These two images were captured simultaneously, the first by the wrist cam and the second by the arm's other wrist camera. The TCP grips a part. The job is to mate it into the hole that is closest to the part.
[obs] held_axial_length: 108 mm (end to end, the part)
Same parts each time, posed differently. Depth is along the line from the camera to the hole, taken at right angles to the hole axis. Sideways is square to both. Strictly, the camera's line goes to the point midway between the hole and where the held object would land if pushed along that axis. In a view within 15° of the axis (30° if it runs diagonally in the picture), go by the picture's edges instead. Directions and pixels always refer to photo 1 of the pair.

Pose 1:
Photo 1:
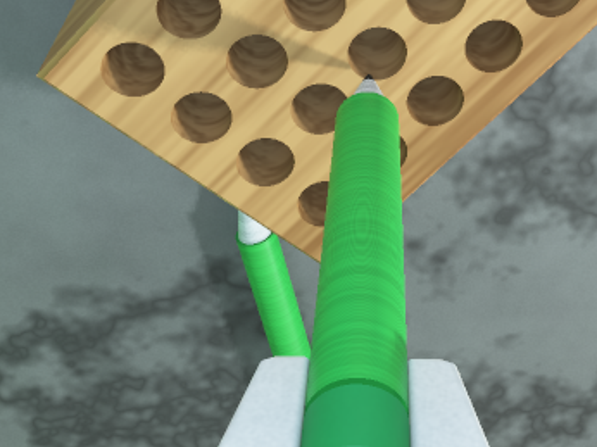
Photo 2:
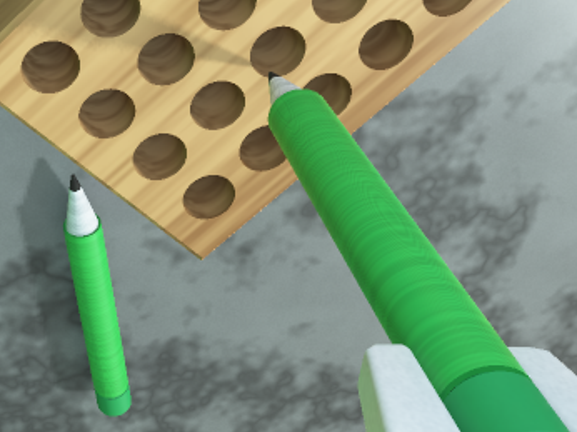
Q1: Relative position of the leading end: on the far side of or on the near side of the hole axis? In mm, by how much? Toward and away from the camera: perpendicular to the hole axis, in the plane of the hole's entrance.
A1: 3.9 mm to the far side

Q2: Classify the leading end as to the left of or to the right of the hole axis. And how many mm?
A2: 2.9 mm left

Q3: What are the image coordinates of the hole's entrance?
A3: [377, 54]

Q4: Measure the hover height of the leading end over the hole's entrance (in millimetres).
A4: 2.5

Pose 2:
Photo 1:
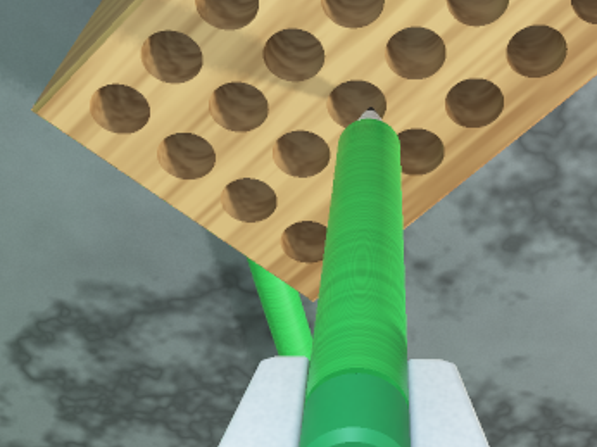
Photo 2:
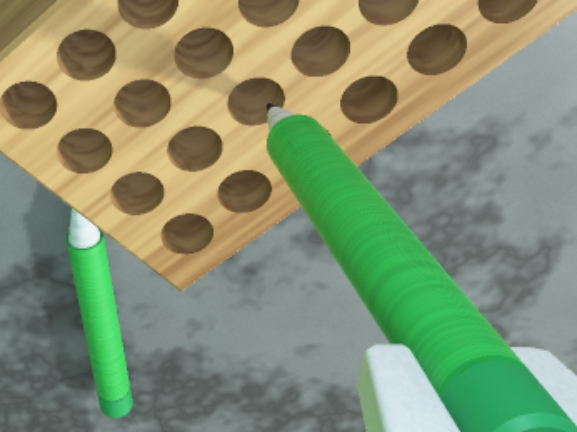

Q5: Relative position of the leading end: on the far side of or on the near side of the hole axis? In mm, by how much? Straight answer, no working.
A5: 0.8 mm to the far side

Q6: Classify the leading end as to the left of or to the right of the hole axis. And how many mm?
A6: 3.2 mm right

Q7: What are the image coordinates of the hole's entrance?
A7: [356, 105]

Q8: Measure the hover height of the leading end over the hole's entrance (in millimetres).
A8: 0.3

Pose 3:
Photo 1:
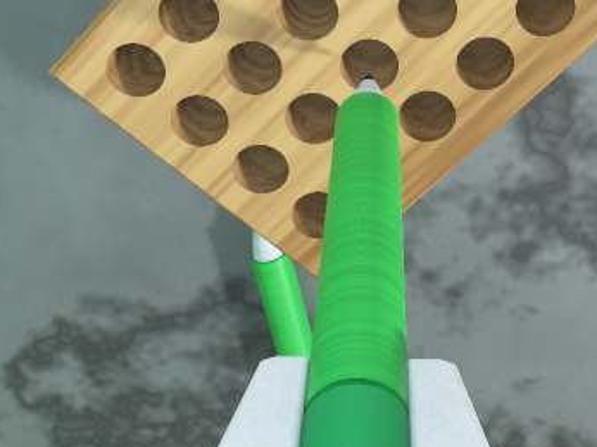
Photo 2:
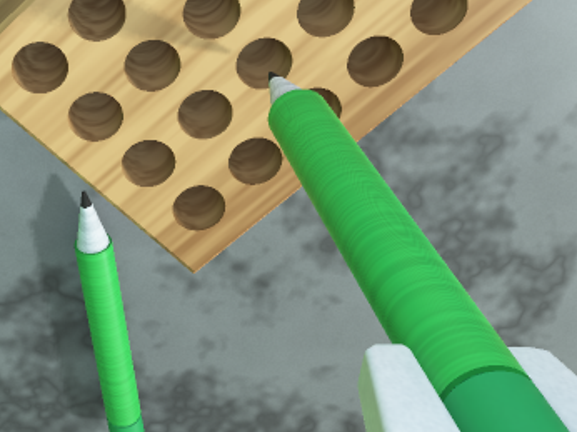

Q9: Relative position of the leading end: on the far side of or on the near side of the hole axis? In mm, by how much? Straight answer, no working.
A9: 0.0 mm

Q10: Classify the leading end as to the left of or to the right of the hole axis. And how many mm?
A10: 0.0 mm

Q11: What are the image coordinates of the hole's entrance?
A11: [369, 66]

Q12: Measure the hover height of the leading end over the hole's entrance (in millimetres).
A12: 5.8

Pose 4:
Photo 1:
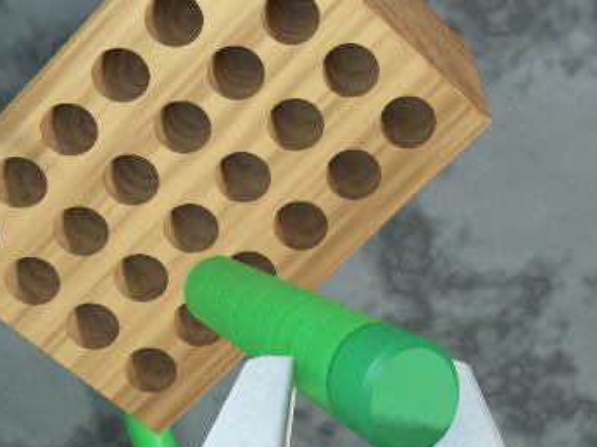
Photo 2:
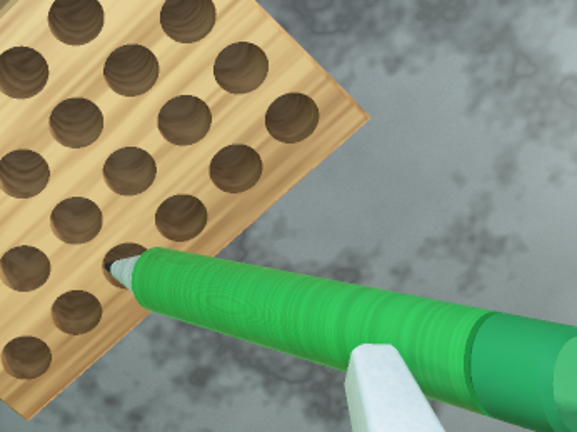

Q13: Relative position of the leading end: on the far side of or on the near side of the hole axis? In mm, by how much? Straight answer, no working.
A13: 3.7 mm to the near side

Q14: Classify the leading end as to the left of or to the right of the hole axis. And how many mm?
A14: 4.1 mm right

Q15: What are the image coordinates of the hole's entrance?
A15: [191, 228]

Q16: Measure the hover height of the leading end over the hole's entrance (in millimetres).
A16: 23.6

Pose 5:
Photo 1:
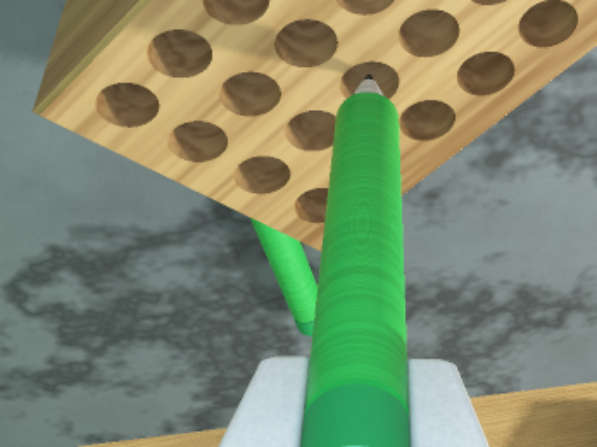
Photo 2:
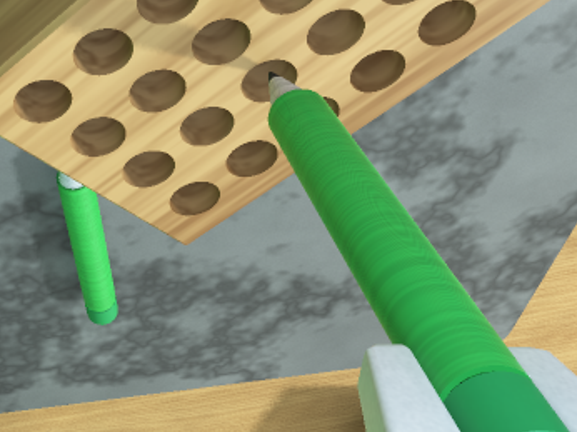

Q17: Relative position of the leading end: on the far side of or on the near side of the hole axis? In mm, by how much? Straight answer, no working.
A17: 2.6 mm to the near side

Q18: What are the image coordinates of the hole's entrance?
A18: [369, 84]

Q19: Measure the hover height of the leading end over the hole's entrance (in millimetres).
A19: 0.3

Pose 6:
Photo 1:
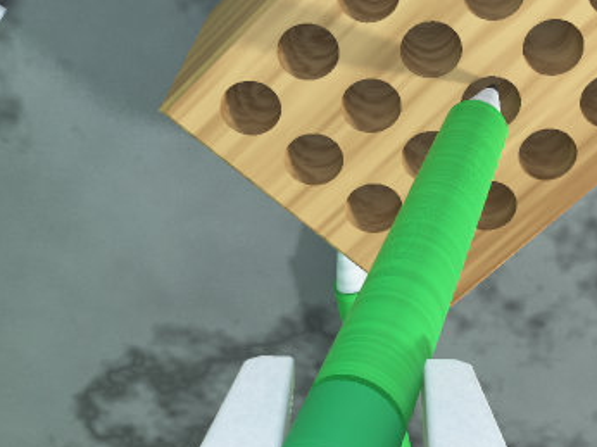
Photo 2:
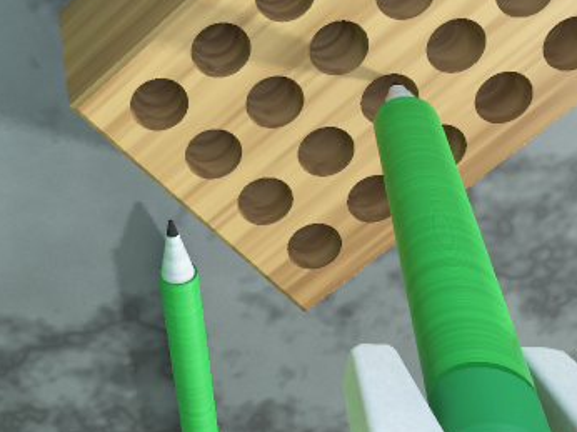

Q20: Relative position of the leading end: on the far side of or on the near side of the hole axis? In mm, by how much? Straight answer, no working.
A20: 4.3 mm to the near side

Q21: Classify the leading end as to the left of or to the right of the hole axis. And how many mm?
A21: 1.6 mm right

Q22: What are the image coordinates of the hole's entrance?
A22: [490, 103]

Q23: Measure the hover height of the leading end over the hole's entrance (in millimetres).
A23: 0.3
